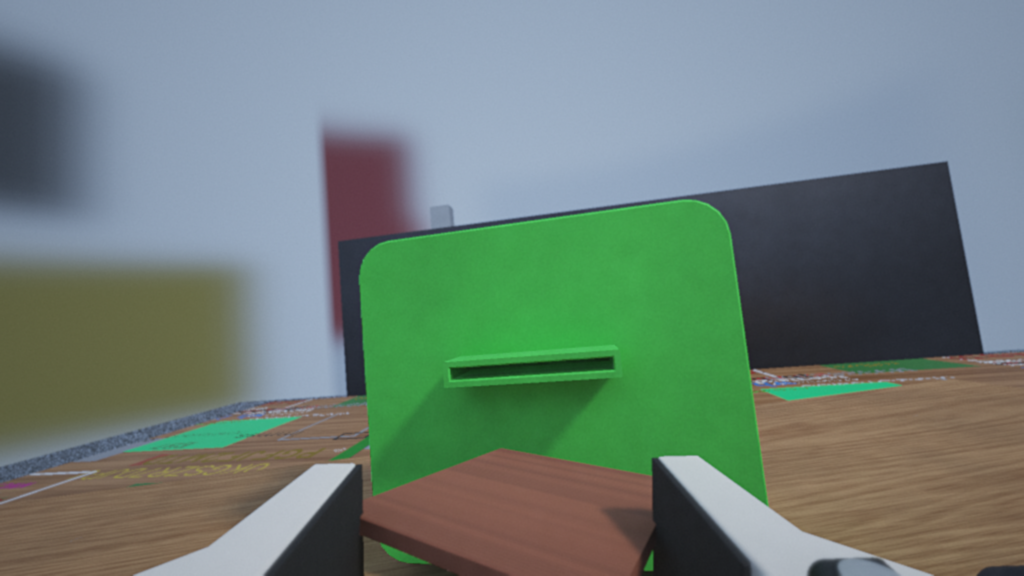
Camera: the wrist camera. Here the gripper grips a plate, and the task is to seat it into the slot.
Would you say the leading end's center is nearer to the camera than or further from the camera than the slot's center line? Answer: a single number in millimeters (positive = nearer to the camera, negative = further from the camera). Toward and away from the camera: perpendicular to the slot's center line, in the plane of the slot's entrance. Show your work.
Leading end at (579, 467), slot at (528, 369)
Gap along the axis ≈ 7.1 mm
Pushed straight in, it lands at (579, 456)
Its miss has a component of 62.8 px further from the camera
Scale that way ≈ 4.04 px/mm
Offset = 62.8 / 4.04 = 15.5 mm
Final answer: -15.5
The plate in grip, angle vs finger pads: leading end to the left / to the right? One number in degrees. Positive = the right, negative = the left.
31
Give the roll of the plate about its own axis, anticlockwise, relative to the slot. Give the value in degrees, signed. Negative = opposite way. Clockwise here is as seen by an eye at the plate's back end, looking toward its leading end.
-5
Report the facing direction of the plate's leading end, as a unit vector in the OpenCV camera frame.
[0.51, 0.16, 0.85]
